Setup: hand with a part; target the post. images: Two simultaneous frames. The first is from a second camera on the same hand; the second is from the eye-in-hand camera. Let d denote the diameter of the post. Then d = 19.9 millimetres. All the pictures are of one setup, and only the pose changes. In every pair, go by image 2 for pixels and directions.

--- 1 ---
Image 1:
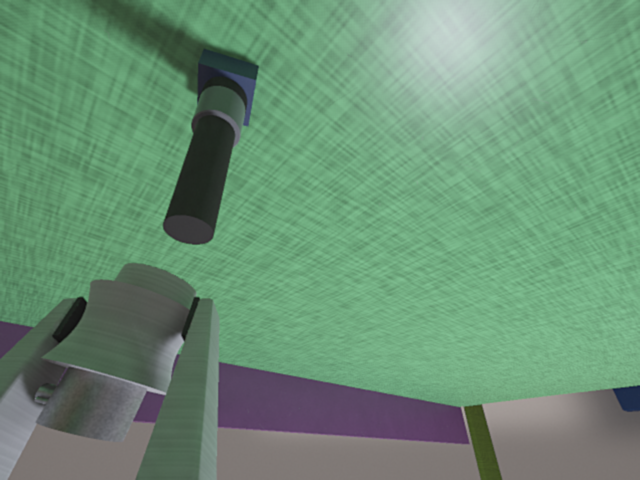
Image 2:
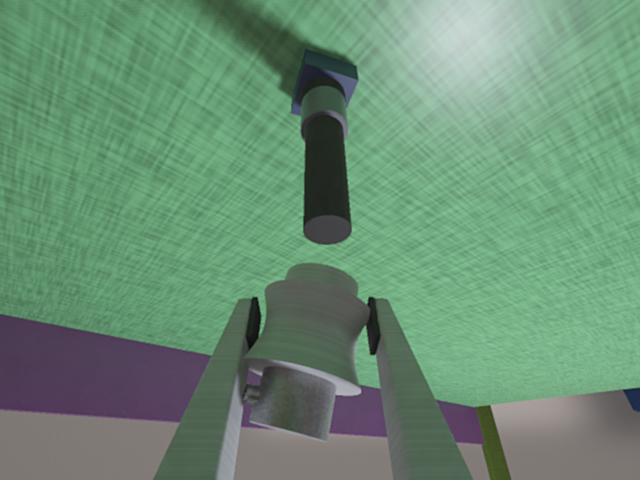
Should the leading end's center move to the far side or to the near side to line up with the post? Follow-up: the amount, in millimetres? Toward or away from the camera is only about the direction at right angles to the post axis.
Far side, 4.7 mm
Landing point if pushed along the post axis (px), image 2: [321, 224]

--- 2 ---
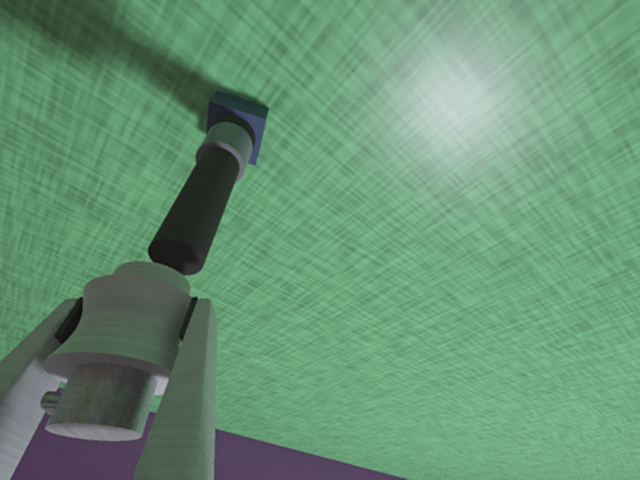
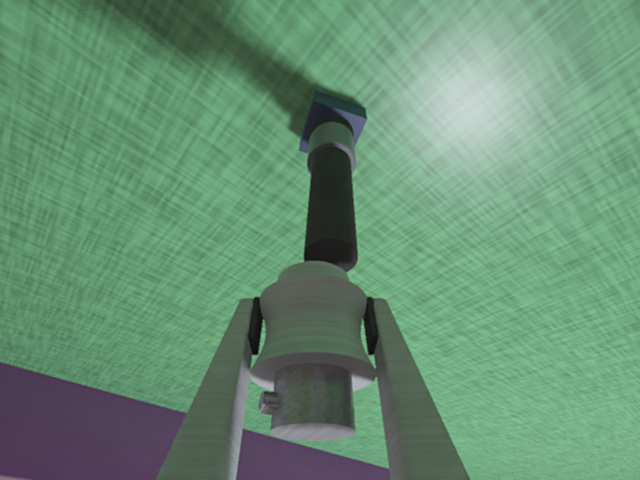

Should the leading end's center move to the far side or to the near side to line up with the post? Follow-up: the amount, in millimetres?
Near side, 3.4 mm
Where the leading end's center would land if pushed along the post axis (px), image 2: [314, 263]

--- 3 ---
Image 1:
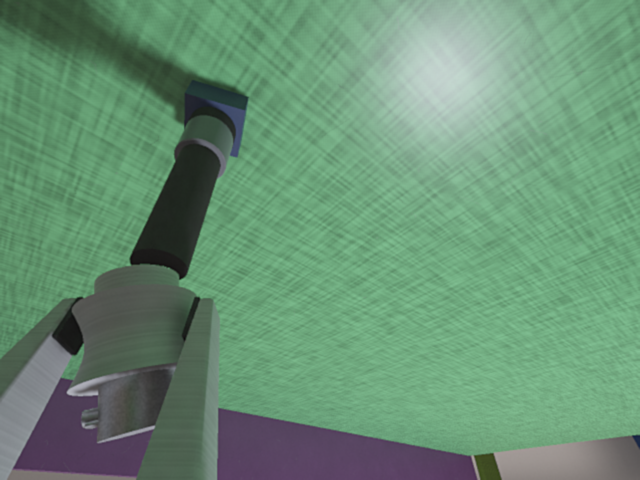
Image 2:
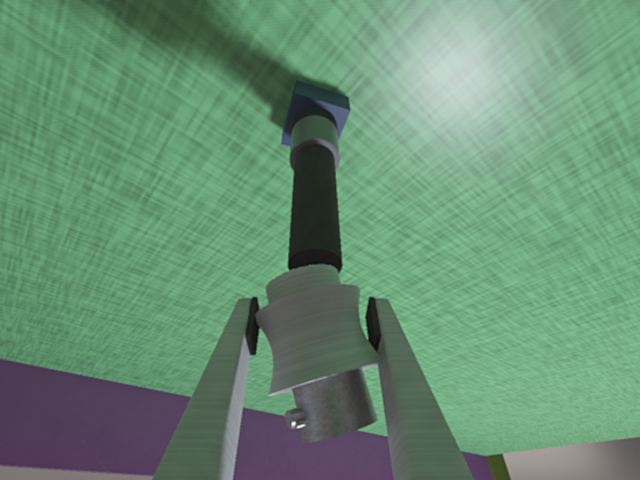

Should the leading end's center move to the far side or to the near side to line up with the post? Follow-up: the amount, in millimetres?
Far side, 0.6 mm
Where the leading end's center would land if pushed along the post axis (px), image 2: [302, 265]

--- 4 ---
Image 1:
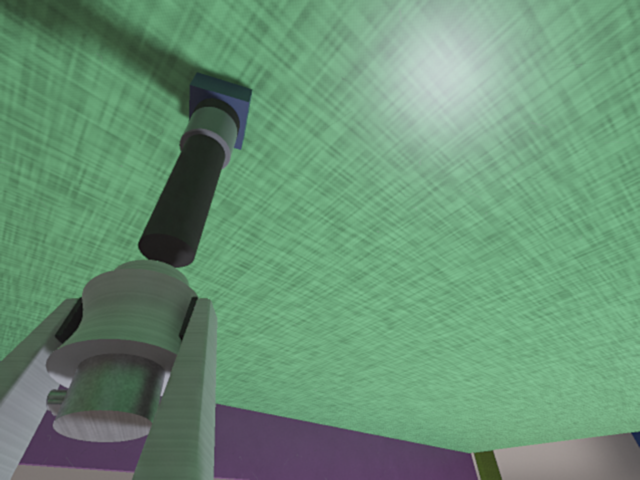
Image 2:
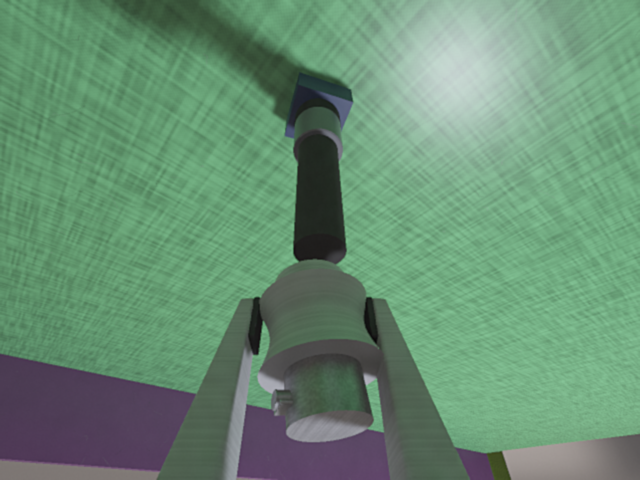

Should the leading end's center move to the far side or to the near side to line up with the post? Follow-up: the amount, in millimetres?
Near side, 4.1 mm
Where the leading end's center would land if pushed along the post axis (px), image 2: [310, 258]
